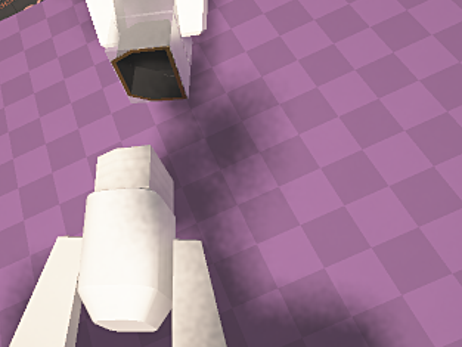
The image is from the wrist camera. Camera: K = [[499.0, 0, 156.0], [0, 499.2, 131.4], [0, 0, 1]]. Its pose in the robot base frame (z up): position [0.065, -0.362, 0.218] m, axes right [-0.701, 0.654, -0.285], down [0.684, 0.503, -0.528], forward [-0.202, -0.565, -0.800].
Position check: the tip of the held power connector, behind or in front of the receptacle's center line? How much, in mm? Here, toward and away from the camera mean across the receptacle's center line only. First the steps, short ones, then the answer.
Tip at (135, 166), receptacle at (148, 76)
Gap along the axis ≈ 30.2 mm
Pushed straight in, it lands at (147, 73)
Its miss has a component of 3.6 px toward the viewer
Scale that way ≈ 2.12 px/mm
Offset = 3.6 / 2.12 = 1.7 mm
=> In front, 1.7 mm
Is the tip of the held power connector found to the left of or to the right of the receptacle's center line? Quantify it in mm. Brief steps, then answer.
Tip at (135, 166), receptacle at (148, 76)
Gap along the axis ≈ 30.2 mm
Pushed straight in, it lands at (147, 73)
Its miss has a component of 1.9 px to the left
Scale that way ≈ 3.47 px/mm
Offset = 1.9 / 3.47 = 0.5 mm
=> Left, 0.5 mm
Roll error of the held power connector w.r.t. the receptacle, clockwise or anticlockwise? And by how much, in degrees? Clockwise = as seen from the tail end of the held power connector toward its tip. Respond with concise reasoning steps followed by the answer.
Across its tip, its midline runs from (108, 169) to (163, 163)
Matched to the receptacle, that would run from (108, 168) to (163, 163)
So it's rolled about 2° anticlockwise
=> Anticlockwise, 2 degrees
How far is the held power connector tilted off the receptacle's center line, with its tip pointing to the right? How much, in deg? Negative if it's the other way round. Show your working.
Tip at (135, 166)
30 mm back along its center line: (128, 286)
If it were straight, that would be at (120, 284)
The difference has a component of 8.5 px to the right
At about 4.43 px/mm, that's 8.5 / 4.43 = 1.9 mm
Its tail end leans asin(1.9 / 30) = 4° that way, so its tip points to the left
=> -4
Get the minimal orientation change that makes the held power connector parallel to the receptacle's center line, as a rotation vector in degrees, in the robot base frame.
[2, -2, -3]
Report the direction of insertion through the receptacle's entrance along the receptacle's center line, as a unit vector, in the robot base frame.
[-0.75, -0.66, 0.01]
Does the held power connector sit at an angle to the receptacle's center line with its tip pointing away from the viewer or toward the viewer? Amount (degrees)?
Toward, 1 degree
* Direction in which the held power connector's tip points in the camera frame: [0.03, -0.87, 0.49]
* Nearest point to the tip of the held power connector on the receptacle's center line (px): (137, 169)
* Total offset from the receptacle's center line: 1.8 mm
